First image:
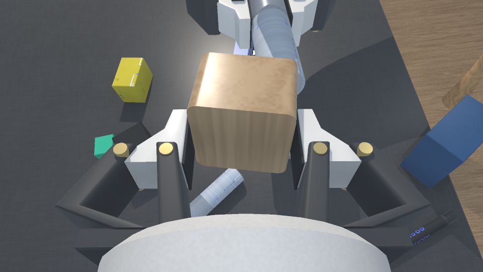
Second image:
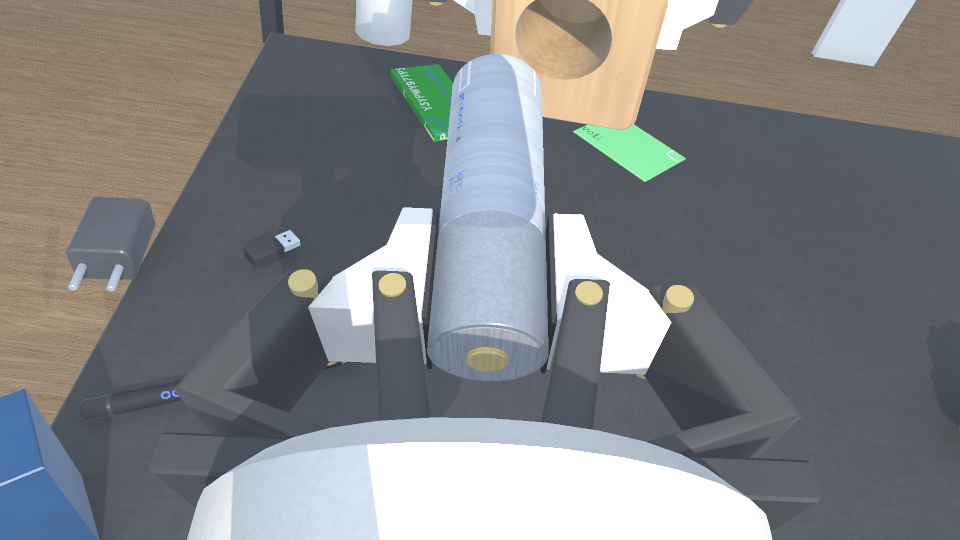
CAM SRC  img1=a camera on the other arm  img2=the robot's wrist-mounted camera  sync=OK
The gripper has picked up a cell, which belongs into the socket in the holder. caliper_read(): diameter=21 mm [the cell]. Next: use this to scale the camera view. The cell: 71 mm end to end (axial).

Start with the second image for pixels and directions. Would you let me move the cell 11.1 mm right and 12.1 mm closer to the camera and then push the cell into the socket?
No. Tilt the cell's tail end 11° left, pivoting on its leading end. Then make that move, and guide it straight in.
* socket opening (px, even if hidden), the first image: [253, 81]
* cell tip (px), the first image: [282, 85]
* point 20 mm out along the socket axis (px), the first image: [257, 51]
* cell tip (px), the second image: [496, 91]
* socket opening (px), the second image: [562, 38]
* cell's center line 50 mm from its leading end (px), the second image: [490, 262]
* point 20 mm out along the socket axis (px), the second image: [548, 93]
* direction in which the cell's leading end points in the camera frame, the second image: [0.04, -0.81, 0.58]
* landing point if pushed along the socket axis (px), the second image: [505, 67]
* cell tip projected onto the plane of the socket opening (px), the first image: [281, 100]
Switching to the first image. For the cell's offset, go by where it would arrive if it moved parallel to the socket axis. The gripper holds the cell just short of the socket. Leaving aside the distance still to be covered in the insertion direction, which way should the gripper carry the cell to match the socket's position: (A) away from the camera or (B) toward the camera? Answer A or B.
B
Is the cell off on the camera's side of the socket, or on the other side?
the other side
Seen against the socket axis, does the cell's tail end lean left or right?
left
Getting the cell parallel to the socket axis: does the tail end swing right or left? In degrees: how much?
right, 11°
